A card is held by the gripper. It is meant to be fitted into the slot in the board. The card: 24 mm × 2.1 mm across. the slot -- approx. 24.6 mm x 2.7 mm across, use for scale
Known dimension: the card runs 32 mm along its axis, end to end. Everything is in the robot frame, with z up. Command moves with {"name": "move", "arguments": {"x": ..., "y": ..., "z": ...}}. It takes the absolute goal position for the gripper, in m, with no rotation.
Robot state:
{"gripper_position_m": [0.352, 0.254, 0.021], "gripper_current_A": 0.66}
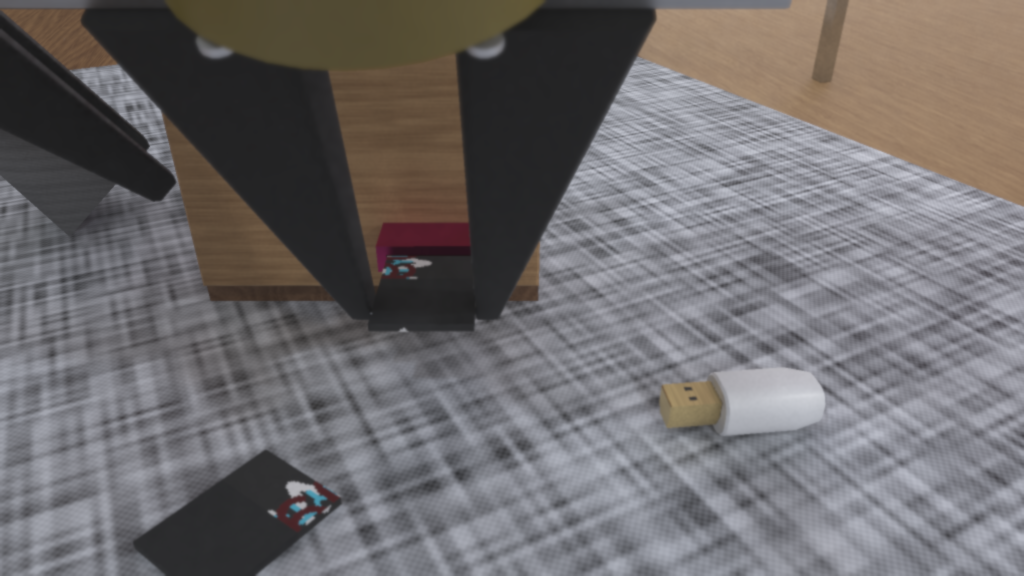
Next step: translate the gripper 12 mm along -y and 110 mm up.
{"name": "move", "arguments": {"x": 0.352, "y": 0.242, "z": 0.131}}
